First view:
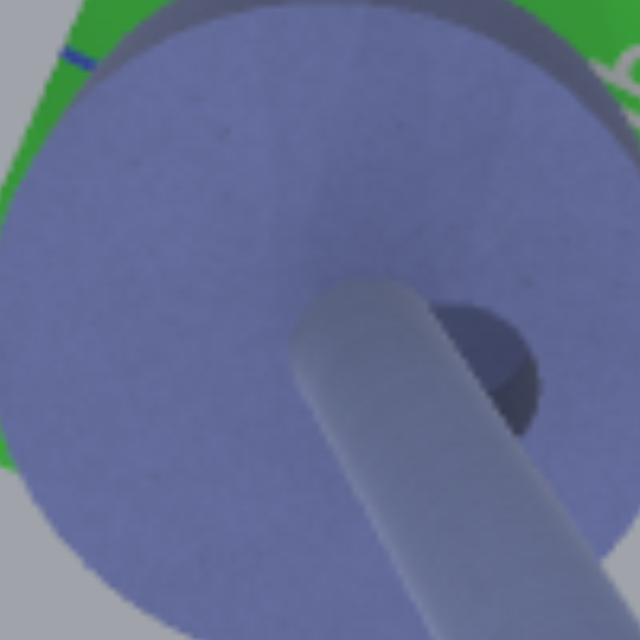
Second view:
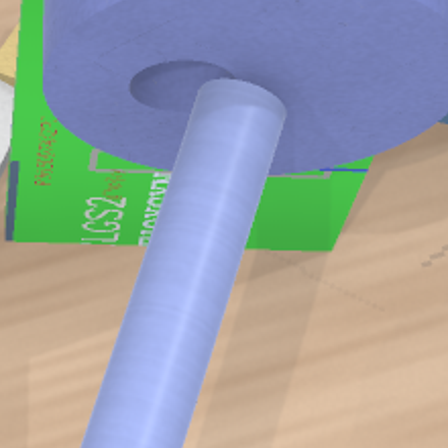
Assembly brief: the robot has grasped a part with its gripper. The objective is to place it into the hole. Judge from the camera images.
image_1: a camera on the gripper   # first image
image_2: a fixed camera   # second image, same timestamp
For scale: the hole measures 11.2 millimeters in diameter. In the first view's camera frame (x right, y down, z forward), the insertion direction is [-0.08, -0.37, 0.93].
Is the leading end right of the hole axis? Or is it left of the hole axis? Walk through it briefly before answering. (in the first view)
Leading end at [364, 347], hole at [451, 387]
Gap along the axis ≈ 1.5 mm
Pushed straight in, it lands at [364, 339]
Its miss has a component of 88.9 px left
Scale that way ≈ 15.98 px/mm
Offset = 88.9 / 15.98 = 5.6 mm
Answer: Left
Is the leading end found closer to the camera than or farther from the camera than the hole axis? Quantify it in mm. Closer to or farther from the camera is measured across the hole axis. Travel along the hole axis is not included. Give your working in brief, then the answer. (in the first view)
The first view: leading end at [364, 347], hole at [451, 387]
The second view: leading end at [242, 103], hole at [182, 86]
Let g be the gap along the axis, d the offset away from the first view's camera, and s the offset to the right in the first view
s ≈ -5.6 mm
In the first view it looks -2.4 mm out along the axis: 0.32 g + 0.95 d + 0.05 s = -2.4
In the second view it looks 1.9 mm out along the axis: 0.88 g - 0.46 d + 0.13 s = 1.9
Solving: g = 1.5 mm, d = -2.8 mm
Answer: Closer, 2.8 mm
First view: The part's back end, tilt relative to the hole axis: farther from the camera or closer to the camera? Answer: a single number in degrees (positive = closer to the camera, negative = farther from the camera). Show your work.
Leading end at [364, 347]
30 mm back along its center line: [502, 577]
If it were straight, that would be at [343, 524]
The difference has a component of 53.2 px farther from the camera
At about 17.85 px/mm, that's 53.2 / 17.85 = 3.0 mm
Its back end leans asin(3.0 / 30) = 6° that way, so its leading end points closer to the camera
Answer: -6
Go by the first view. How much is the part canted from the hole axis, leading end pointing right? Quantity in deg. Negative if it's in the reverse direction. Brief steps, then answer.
Leading end at [364, 347]
30 mm back along its center line: [502, 577]
If it were straight, that would be at [343, 524]
The difference has a component of 161.7 px right
At about 19.35 px/mm, that's 161.7 / 19.35 = 8.4 mm
Its back end leans asin(8.4 / 30) = 16° that way, so its leading end points left
Answer: -16
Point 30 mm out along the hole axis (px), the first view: [449, 569]
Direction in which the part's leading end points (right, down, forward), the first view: [-0.34, -0.46, 0.82]
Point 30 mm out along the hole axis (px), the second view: [187, 355]
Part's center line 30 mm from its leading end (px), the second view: [159, 359]
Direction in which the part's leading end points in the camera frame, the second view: [0.33, -0.86, 0.38]
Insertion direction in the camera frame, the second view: [0.04, -0.91, 0.42]
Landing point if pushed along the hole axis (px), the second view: [241, 90]
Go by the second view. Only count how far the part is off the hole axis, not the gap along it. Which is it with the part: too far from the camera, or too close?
Too far from the camera, 1.3 mm.
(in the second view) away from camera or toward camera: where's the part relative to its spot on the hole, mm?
away from camera, 1.3 mm
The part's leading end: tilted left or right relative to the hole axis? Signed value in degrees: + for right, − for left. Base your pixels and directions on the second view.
17
